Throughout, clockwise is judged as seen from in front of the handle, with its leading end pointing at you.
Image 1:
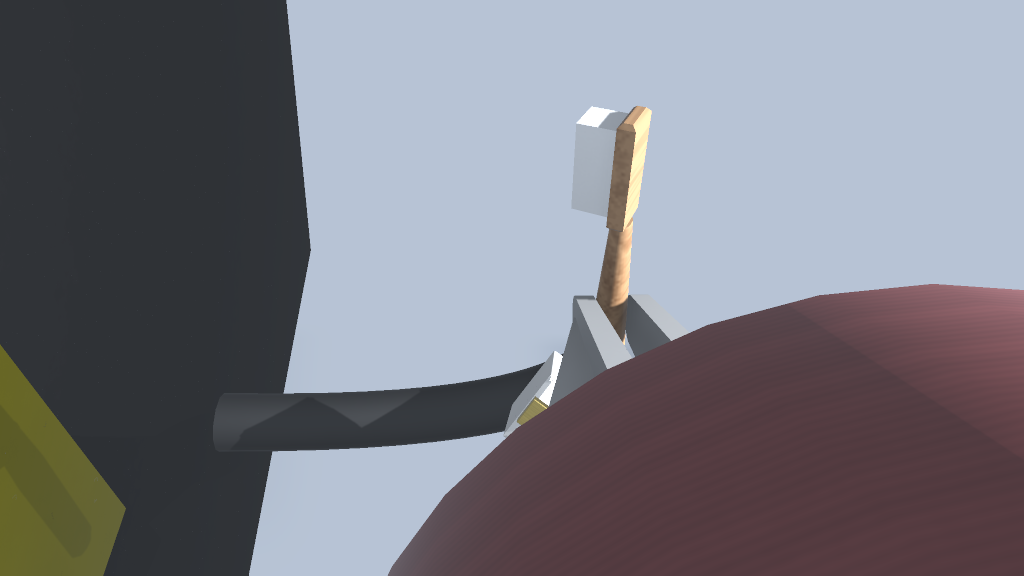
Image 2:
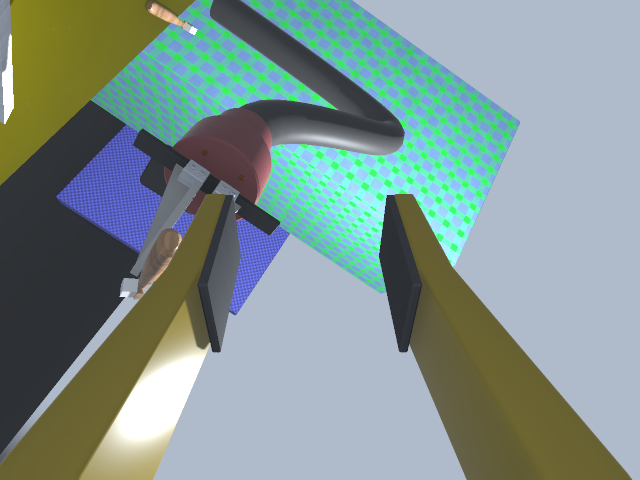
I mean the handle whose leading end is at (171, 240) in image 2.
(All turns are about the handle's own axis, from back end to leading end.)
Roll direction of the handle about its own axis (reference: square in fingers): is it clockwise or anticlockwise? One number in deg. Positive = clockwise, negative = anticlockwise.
-27
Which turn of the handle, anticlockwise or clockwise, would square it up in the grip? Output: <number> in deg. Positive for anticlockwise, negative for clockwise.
-27
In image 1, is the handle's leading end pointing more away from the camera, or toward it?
away
